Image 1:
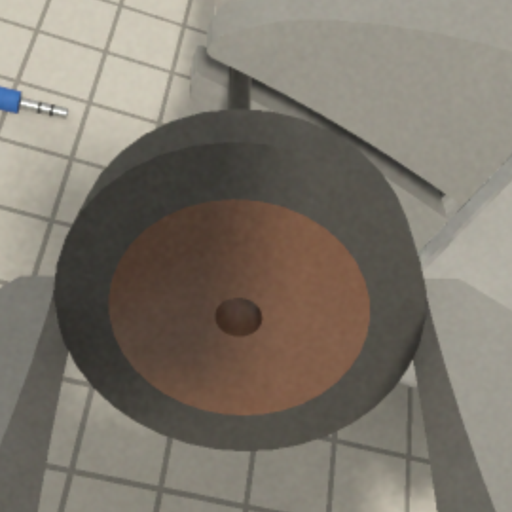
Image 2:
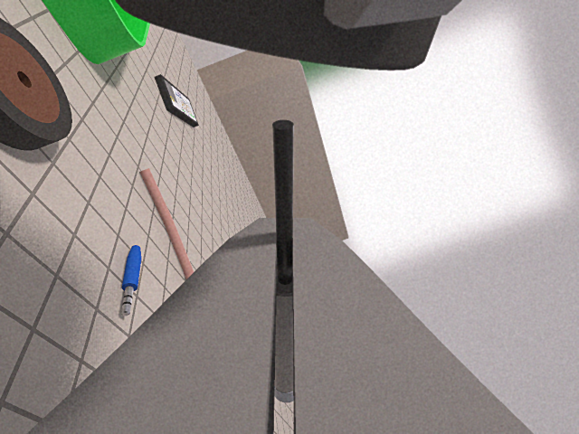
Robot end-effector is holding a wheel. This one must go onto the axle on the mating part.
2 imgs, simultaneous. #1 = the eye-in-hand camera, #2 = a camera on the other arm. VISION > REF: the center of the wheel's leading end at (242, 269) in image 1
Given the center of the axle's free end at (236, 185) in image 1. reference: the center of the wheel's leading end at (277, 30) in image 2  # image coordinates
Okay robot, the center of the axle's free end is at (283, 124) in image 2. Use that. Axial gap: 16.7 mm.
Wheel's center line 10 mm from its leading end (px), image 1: (239, 310)
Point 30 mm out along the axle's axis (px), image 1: (232, 336)
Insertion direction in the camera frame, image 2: [0.00, 0.75, 0.66]
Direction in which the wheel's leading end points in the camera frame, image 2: [-0.18, 0.82, 0.55]
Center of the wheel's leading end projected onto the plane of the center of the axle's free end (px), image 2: (279, 128)
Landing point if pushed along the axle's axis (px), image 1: (244, 193)
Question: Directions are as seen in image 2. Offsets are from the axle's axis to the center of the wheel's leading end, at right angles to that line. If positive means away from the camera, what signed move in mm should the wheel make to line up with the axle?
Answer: +1.6 mm
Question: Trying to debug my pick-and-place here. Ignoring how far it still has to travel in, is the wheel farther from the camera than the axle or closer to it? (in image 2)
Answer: Closer
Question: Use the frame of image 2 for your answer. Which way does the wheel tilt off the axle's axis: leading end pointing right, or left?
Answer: Left
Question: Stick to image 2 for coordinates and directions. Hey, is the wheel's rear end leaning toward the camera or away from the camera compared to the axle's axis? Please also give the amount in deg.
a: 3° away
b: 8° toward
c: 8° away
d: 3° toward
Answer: c
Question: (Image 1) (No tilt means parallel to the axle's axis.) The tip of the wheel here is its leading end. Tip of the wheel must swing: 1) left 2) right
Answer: 1
